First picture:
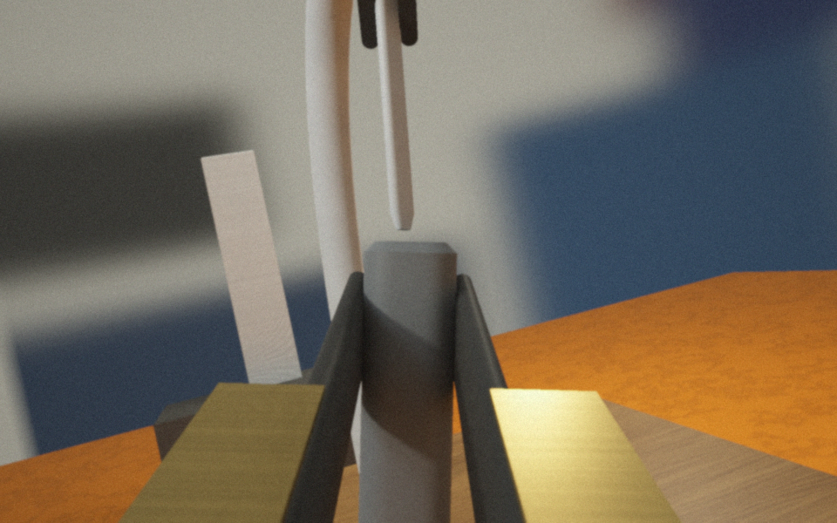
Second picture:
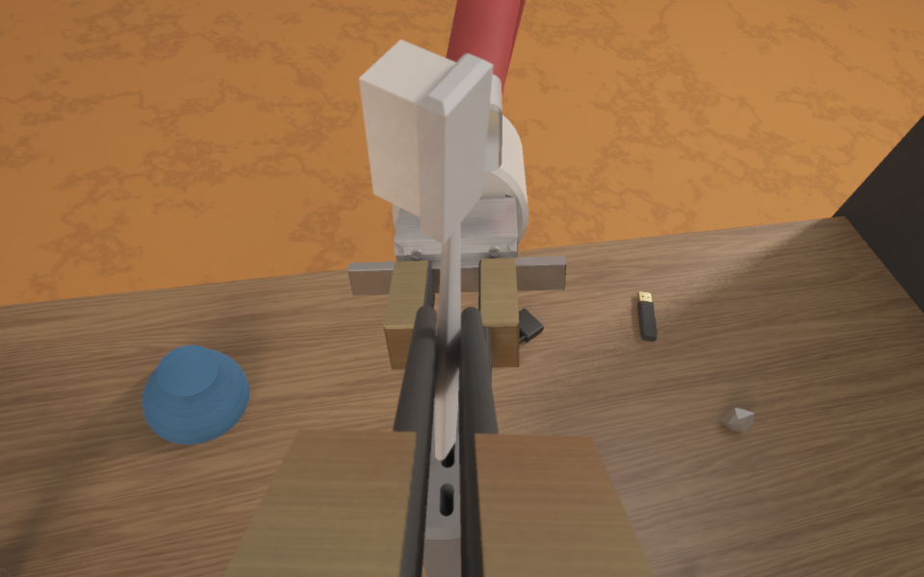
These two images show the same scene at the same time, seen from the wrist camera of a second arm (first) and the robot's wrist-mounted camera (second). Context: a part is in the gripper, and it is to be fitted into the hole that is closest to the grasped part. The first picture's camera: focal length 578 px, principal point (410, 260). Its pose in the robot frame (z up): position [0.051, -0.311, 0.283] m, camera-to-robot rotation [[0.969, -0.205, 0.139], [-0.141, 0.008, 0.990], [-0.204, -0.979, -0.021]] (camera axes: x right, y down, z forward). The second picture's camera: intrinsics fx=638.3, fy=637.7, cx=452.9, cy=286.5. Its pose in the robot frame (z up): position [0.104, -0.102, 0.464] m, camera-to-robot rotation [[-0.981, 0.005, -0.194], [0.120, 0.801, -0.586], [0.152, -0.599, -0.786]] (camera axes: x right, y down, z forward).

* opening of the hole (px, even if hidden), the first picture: (401, 242)
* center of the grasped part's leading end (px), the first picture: (403, 229)
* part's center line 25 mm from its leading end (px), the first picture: (396, 128)
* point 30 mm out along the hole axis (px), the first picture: (403, 116)
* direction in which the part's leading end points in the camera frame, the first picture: [0.07, 1.00, -0.05]
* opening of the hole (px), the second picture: (448, 452)
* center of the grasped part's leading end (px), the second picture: (445, 451)
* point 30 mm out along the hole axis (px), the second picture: (438, 406)
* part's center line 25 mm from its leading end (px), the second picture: (446, 420)
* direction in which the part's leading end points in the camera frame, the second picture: [-0.02, 0.55, 0.84]
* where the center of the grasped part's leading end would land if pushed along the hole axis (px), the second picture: (446, 455)
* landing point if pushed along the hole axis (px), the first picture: (403, 242)

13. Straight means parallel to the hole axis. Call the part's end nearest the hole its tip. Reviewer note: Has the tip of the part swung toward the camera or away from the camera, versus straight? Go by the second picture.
The tip has swung 5° away from the camera.

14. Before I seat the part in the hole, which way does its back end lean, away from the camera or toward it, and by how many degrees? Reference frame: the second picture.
Toward the camera, by 5 degrees.

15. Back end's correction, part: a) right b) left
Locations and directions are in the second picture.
b

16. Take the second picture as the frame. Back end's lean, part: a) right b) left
a

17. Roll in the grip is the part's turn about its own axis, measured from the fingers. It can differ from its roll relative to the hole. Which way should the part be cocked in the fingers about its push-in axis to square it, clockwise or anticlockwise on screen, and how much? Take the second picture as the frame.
anticlockwise, 30°

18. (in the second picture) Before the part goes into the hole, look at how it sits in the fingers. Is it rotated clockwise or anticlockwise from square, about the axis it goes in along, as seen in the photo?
It's rotated clockwise from square.

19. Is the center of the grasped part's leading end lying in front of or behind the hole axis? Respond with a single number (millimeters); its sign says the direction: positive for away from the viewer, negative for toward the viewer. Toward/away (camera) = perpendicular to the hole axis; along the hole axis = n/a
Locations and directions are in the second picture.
-0.9

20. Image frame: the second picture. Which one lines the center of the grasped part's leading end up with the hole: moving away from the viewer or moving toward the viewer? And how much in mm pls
away, 0.9 mm

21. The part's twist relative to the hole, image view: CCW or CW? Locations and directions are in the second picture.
CW

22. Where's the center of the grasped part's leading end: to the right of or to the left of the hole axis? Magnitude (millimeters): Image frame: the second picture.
left, 0.8 mm

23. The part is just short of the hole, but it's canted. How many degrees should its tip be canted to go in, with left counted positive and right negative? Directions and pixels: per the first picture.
+6°

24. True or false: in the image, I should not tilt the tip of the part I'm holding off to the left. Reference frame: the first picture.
False
